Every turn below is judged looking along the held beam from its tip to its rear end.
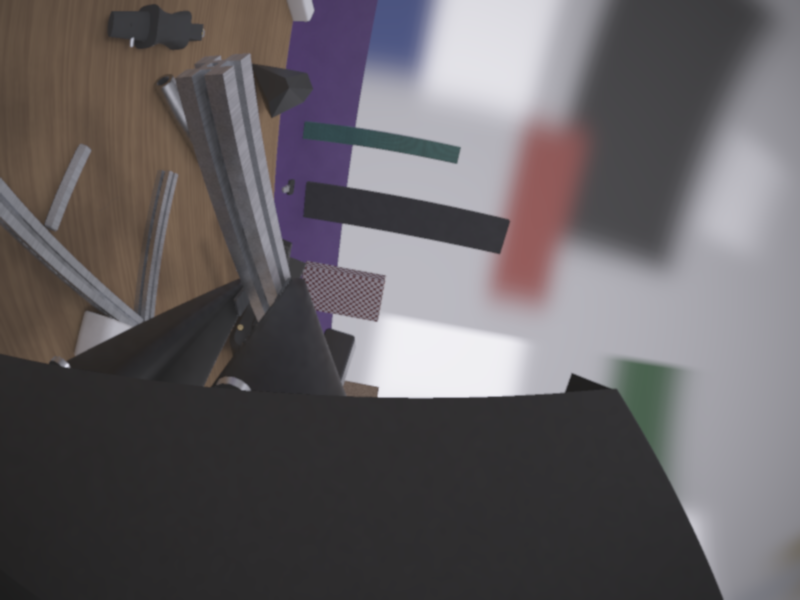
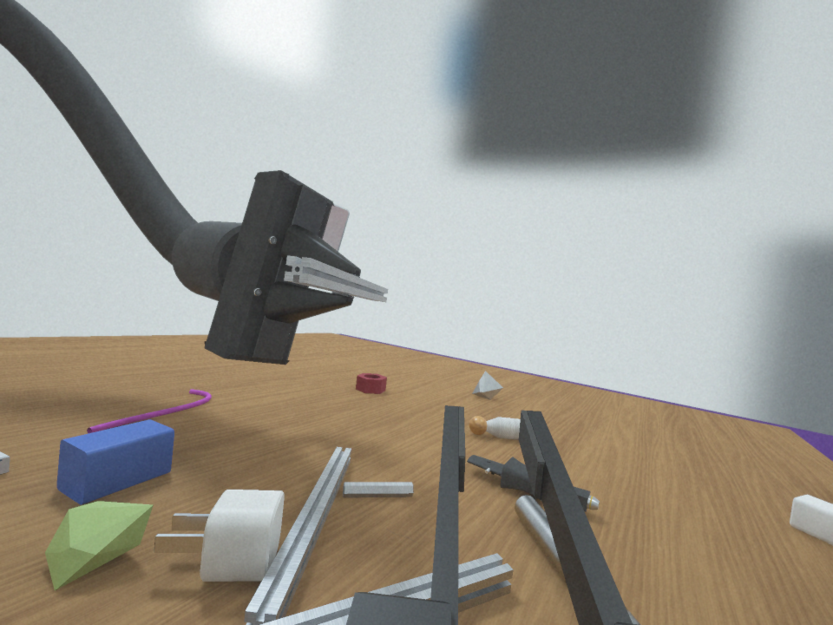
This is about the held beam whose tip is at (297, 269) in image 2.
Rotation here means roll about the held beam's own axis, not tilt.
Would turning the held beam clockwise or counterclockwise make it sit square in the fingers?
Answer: Clockwise
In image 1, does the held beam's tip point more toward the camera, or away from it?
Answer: Away
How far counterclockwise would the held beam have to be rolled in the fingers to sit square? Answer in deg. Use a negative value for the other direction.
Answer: -7
